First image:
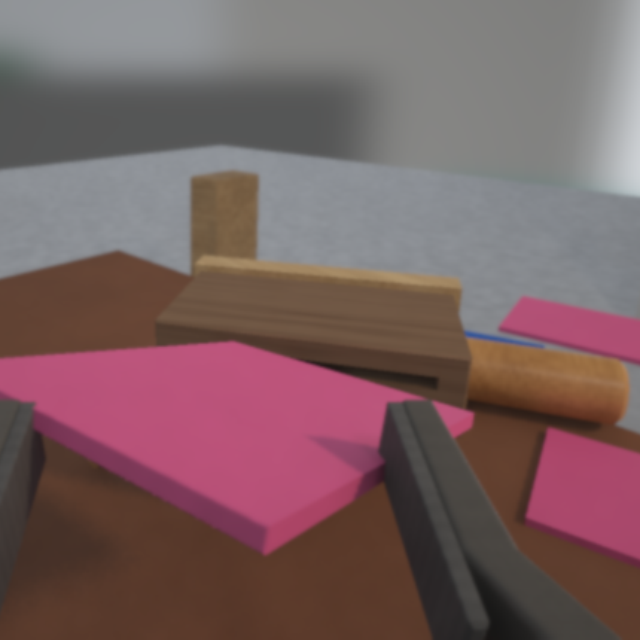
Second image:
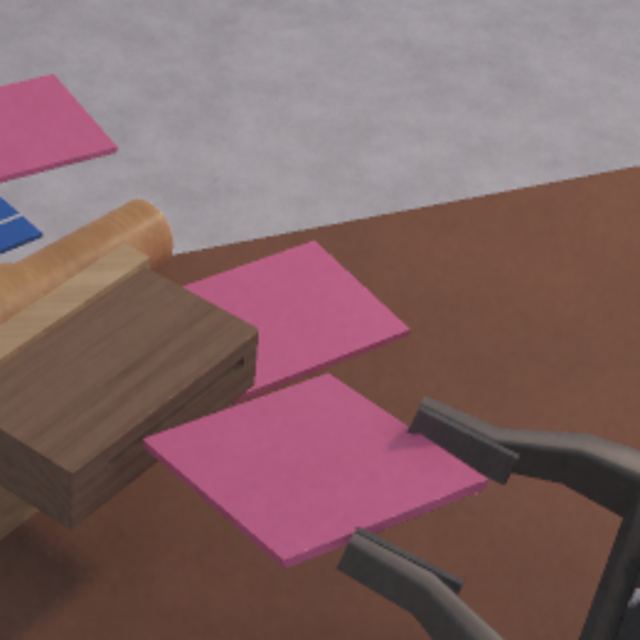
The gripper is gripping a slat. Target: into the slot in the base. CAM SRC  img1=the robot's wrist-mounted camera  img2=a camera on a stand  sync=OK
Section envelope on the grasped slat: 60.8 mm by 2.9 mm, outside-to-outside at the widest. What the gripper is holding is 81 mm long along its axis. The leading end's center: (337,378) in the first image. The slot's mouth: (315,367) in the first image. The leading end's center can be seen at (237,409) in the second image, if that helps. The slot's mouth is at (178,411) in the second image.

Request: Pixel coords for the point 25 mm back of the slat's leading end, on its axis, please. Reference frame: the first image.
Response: (284,389)
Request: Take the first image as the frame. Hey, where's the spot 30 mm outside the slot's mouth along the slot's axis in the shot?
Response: (301,429)
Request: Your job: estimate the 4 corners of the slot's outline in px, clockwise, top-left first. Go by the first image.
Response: (205,346), (439,377), (437,390), (205,359)
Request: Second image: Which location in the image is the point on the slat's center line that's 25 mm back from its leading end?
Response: (279,441)
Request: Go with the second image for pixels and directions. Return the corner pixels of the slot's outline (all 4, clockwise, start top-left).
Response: (107,461), (244,356), (243,365), (107,471)
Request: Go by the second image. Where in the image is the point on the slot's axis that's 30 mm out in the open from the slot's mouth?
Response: (259,459)
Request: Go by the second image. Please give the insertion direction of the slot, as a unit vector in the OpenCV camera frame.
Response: [-0.78, -0.42, 0.46]
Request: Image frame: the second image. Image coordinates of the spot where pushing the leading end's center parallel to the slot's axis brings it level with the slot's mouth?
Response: (193,384)
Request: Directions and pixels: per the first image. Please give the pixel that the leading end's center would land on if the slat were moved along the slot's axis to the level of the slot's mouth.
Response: (342,348)
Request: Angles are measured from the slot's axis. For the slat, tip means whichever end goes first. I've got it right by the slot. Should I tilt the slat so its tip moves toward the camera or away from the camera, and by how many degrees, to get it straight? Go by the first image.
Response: Tip toward the camera, 16°
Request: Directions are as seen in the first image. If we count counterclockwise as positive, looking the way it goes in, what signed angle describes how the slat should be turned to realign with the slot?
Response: 2°
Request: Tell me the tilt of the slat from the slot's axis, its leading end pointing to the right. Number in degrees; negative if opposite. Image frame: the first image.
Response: 24
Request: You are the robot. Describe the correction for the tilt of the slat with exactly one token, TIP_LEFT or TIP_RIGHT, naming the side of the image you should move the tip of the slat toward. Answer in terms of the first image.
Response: TIP_LEFT
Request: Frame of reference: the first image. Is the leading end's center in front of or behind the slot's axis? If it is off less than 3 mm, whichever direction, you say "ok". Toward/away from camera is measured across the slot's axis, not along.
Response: In front
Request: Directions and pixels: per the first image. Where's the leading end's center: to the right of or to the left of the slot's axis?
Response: Right
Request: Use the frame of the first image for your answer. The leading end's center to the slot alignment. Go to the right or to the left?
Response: Left
